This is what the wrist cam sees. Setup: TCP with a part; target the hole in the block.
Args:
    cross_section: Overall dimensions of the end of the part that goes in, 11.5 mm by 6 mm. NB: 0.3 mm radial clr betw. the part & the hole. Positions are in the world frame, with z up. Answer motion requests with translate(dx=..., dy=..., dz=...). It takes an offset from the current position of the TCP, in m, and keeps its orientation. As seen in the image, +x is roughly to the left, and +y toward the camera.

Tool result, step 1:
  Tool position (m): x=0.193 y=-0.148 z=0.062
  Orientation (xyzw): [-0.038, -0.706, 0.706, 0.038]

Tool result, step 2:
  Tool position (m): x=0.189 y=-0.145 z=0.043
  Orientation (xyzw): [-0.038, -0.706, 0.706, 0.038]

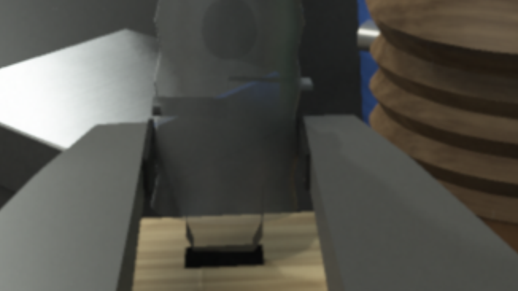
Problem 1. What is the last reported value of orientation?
[-0.038, -0.706, 0.706, 0.038]
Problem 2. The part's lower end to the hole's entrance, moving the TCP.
translate(dx=0.000, dy=0.000, dz=-0.002)
